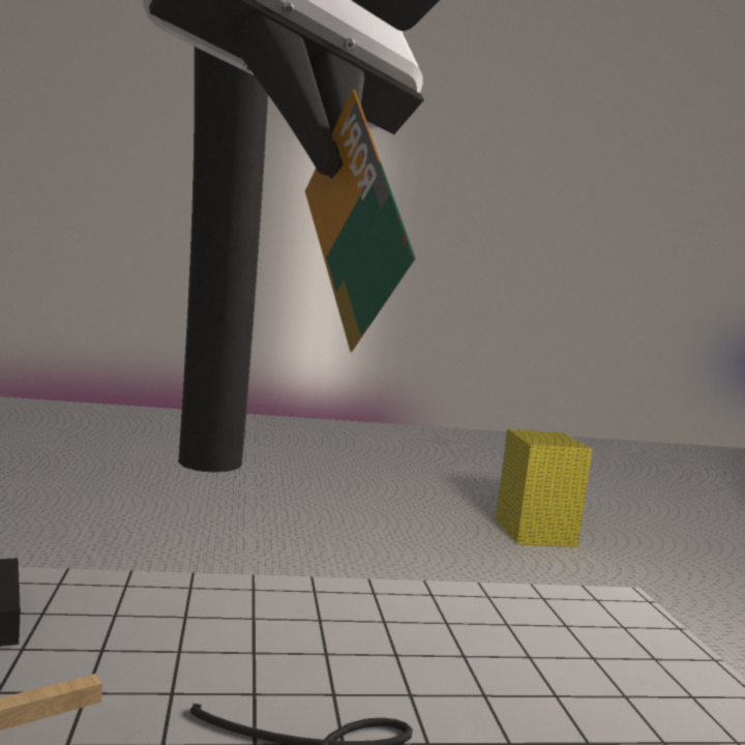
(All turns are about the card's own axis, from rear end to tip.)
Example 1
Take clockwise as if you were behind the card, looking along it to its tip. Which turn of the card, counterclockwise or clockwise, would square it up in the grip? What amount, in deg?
Counterclockwise, 14°
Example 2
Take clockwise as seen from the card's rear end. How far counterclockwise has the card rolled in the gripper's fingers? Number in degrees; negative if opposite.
-14
